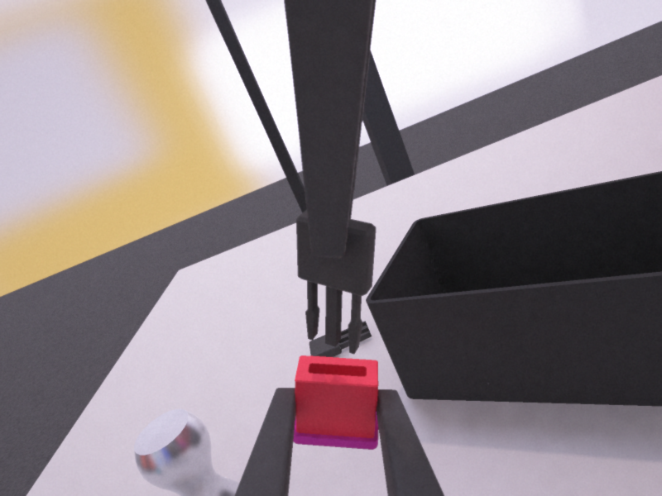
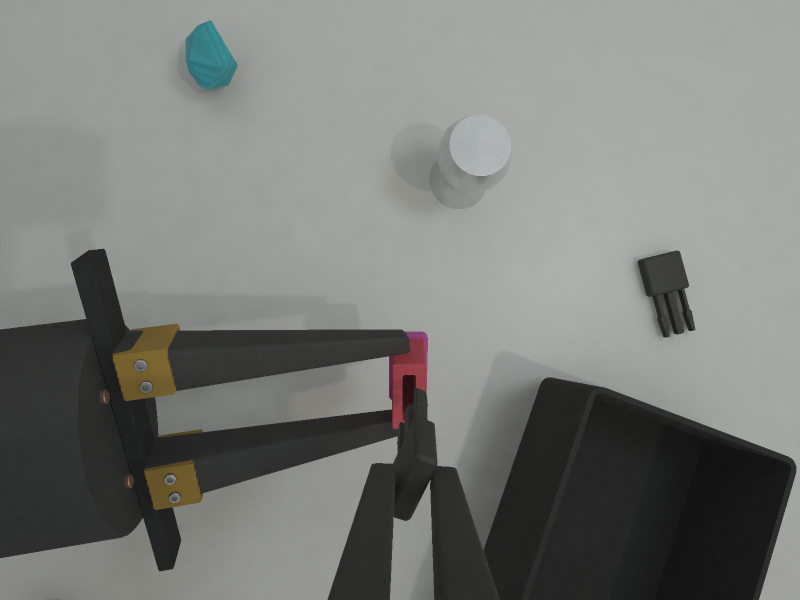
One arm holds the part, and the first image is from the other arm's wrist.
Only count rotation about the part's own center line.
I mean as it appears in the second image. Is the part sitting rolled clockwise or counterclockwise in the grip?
clockwise
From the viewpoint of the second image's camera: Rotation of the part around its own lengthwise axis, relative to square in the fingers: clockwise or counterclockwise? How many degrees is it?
19° clockwise
